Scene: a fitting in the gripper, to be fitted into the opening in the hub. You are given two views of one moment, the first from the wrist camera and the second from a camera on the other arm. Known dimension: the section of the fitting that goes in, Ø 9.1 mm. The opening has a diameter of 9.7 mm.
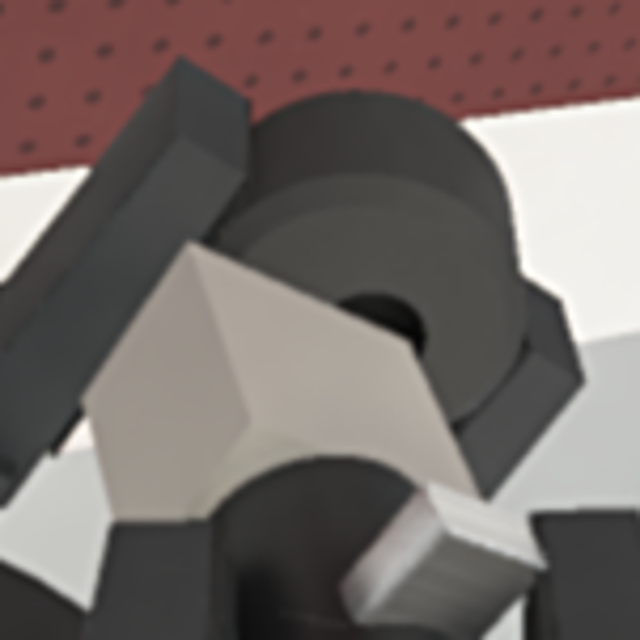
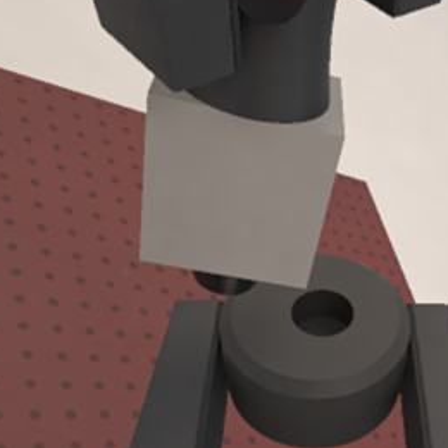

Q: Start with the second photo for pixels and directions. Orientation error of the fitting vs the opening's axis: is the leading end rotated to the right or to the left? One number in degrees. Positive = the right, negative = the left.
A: -12
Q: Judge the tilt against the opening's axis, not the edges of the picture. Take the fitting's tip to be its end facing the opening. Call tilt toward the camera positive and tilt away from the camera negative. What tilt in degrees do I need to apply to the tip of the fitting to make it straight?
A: -7°
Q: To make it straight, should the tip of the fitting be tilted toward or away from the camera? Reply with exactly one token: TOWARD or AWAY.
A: AWAY
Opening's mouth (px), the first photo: (373, 337)
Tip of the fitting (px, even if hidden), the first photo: (231, 323)
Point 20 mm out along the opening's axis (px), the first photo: (378, 484)
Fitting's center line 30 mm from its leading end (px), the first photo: (320, 569)
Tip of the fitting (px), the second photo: (224, 275)
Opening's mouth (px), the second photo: (322, 312)
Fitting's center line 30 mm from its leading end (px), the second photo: (256, 66)
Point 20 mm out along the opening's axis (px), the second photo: (324, 209)
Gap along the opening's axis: 0.83 cm
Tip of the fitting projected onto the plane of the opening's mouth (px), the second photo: (230, 314)
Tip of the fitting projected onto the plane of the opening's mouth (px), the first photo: (234, 265)
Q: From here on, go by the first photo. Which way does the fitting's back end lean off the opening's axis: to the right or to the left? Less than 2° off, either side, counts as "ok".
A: Right
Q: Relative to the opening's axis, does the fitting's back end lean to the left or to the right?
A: Right
